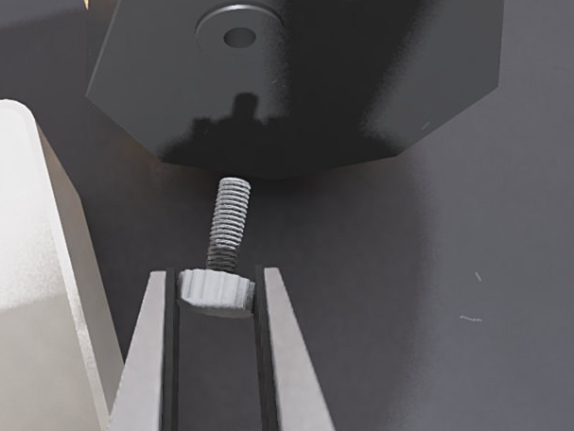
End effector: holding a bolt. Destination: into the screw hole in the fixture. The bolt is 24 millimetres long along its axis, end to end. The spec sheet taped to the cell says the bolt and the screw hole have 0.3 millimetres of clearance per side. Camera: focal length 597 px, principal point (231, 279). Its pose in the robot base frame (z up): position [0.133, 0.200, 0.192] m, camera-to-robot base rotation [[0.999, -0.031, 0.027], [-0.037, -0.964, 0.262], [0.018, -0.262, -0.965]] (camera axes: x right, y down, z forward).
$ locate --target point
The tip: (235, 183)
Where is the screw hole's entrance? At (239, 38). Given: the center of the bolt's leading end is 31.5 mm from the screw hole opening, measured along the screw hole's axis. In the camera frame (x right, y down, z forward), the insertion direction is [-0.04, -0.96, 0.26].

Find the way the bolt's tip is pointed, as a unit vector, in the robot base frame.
[0.20, 0.98, 0.02]
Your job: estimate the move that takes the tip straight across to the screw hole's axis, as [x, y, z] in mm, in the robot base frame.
[2.2, 0.0, 0.6]
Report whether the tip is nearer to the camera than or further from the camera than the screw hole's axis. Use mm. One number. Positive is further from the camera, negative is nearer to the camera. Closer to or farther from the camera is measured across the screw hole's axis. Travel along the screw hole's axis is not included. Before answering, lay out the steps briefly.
Tip at (235, 183), screw hole at (239, 38)
Gap along the axis ≈ 31.5 mm
Pushed straight in, it lands at (229, 40)
Its miss has a component of 1.7 px further from the camera
Scale that way ≈ 3.22 px/mm
Offset = 1.7 / 3.22 = 0.5 mm
Answer: 0.5
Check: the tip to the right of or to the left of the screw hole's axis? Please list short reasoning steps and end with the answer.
Tip at (235, 183), screw hole at (239, 38)
Gap along the axis ≈ 31.5 mm
Pushed straight in, it lands at (229, 40)
Its miss has a component of 10.8 px to the left
Scale that way ≈ 4.95 px/mm
Offset = 10.8 / 4.95 = 2.2 mm
Answer: Left
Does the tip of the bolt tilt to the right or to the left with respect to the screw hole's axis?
Right
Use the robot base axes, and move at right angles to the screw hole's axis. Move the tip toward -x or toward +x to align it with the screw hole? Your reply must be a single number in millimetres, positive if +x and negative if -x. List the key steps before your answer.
Move to the right ≈ 2.2 mm, along [1.00, 0.00, 0.05]
Move further from the camera ≈ -0.5 mm, along [0.05, 0.00, -1.00]
x: 2.2 × 1.0 + -0.5 × 0.05 = 2.2 mm
Answer: 2.2
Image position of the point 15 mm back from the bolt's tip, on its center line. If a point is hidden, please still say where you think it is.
(222, 259)
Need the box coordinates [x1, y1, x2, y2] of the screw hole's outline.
[223, 27, 256, 48]
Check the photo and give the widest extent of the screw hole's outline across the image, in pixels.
32
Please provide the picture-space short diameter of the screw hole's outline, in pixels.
21
